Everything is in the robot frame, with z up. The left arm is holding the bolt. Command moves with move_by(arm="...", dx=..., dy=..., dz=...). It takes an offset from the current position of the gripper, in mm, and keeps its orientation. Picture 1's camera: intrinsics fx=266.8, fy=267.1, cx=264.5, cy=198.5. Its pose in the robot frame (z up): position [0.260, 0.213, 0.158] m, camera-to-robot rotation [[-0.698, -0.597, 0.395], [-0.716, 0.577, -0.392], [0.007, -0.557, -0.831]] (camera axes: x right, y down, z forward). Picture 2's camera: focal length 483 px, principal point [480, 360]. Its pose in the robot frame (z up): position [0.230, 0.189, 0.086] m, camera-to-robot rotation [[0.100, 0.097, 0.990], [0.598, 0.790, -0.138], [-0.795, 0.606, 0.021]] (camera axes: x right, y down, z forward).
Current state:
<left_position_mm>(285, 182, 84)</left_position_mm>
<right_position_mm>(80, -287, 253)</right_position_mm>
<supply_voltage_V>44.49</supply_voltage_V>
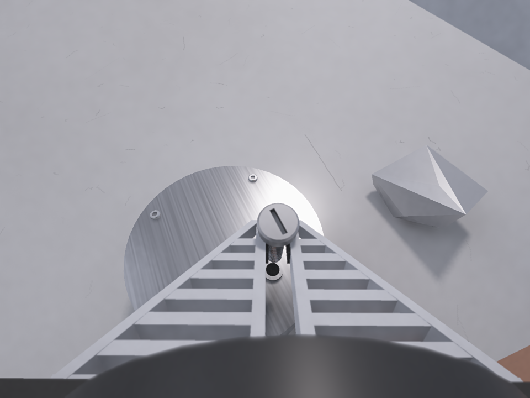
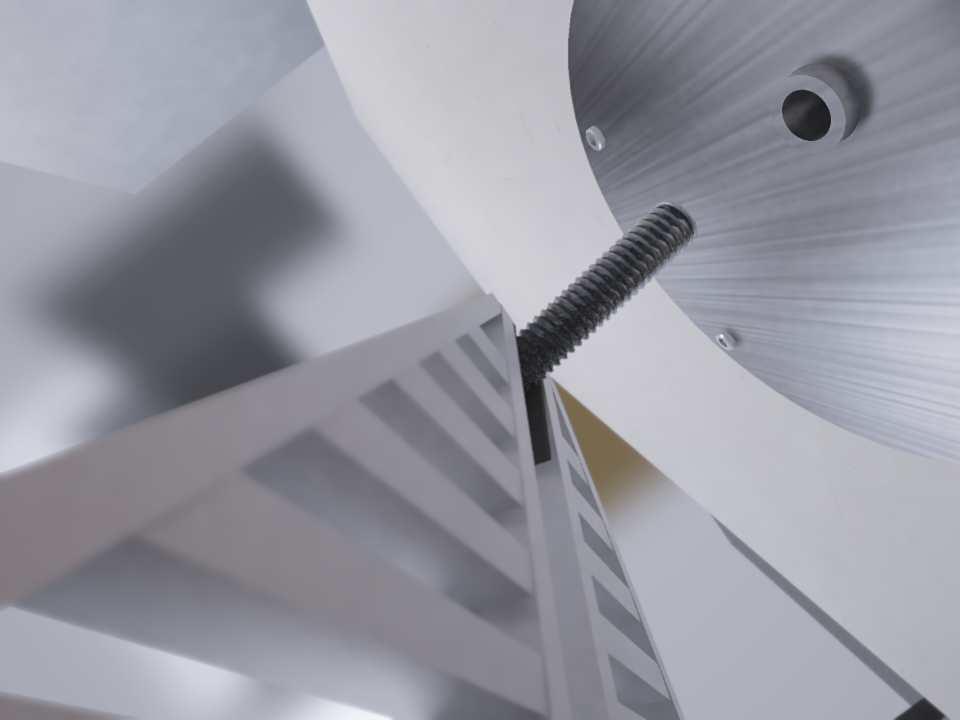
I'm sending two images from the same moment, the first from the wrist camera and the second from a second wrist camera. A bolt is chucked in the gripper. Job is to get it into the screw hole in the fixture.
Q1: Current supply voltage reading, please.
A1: 44.49 V
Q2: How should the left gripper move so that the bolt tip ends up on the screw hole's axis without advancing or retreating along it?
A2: move_by(arm="left", dx=1, dy=-1, dz=0)
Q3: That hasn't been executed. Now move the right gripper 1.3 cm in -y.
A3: move_by(arm="right", dx=0, dy=-13, dz=0)
